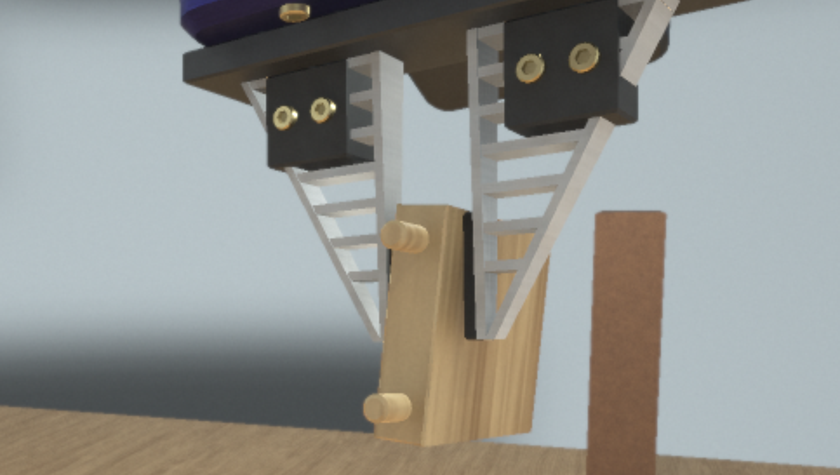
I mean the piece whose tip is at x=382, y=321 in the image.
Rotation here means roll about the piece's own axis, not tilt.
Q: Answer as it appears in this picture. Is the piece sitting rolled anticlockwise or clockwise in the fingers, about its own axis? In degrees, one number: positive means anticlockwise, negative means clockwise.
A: -7
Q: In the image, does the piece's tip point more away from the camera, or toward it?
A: Toward
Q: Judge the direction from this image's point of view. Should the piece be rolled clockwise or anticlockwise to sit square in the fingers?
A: Anticlockwise
